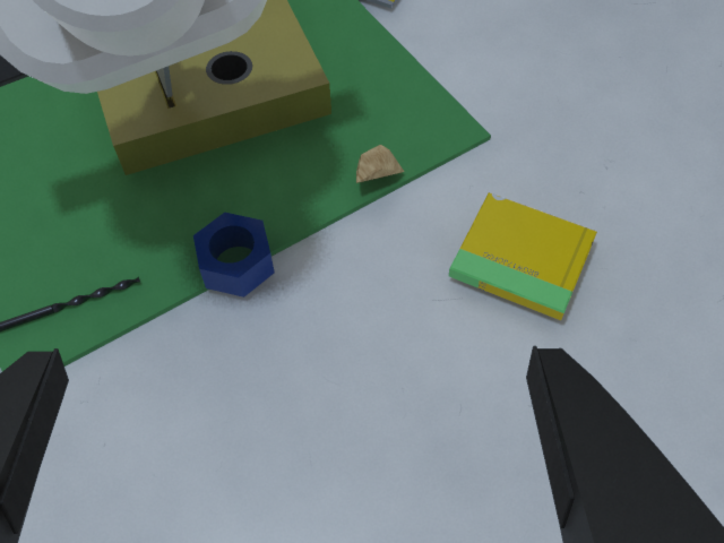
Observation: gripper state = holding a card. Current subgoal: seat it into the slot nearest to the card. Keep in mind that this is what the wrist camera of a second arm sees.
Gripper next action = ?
Swing the card's back end 7.0° left, pivoting on its leading end. Then push it straight in.
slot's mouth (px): x=164, y=85
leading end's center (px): x=162, y=77
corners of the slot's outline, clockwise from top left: x=154, y=66, x=160, y=65, x=174, y=105, x=168, y=107
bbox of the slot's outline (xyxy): [154, 65, 174, 107]
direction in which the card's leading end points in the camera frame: [-0.09, 0.57, 0.82]
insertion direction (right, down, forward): [0.02, 0.53, 0.85]
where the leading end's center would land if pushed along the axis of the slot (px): x=164, y=85
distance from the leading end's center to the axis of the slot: 0 mm
